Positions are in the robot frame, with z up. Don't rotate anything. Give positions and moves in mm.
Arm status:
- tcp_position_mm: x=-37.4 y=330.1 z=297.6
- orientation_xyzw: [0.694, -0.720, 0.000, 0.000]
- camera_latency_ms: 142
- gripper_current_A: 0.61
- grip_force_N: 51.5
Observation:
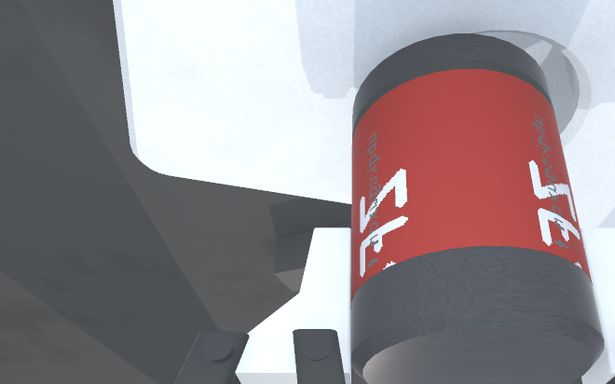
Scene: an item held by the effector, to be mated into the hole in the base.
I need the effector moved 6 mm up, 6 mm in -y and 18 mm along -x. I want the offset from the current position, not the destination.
x=-18.0 y=-6.0 z=6.0

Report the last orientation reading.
[0.694, -0.720, 0.000, 0.000]

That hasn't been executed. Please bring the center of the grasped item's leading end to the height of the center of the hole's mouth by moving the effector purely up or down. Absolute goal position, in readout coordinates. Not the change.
x=-37.4 y=330.1 z=295.3
